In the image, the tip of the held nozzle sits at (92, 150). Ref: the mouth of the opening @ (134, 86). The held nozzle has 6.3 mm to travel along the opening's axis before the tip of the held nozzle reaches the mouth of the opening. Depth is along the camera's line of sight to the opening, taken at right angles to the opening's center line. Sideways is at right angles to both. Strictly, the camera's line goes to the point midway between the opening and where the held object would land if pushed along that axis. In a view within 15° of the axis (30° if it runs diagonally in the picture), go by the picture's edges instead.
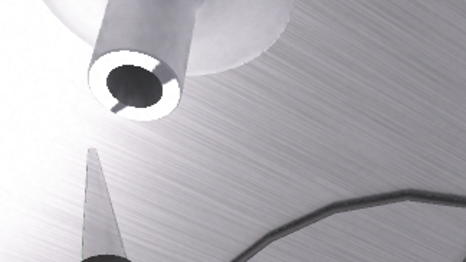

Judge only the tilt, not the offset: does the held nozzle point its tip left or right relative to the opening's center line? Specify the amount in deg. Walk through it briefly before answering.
Tip at (92, 150)
20 mm back along its center line: (100, 223)
If it were straight, that would be at (73, 221)
The difference has a component of 26.5 px right
At about 6.85 px/mm, that's 26.5 / 6.85 = 3.9 mm
Its tail end leans asin(3.9 / 20) = 11° that way, so its tip points left
=> 11° left
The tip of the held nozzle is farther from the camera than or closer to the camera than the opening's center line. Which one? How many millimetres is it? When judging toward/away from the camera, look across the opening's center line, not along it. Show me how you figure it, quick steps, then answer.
Tip at (92, 150), opening at (134, 86)
Gap along the axis ≈ 6.3 mm
Pushed straight in, it lands at (97, 130)
Its miss has a component of 52.2 px farther from the camera
Scale that way ≈ 4.41 px/mm
Offset = 52.2 / 4.41 = 11.8 mm
=> 11.8 mm farther
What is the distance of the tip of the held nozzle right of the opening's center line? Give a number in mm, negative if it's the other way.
-4.1
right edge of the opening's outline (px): (162, 95)
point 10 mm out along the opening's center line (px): (127, 118)
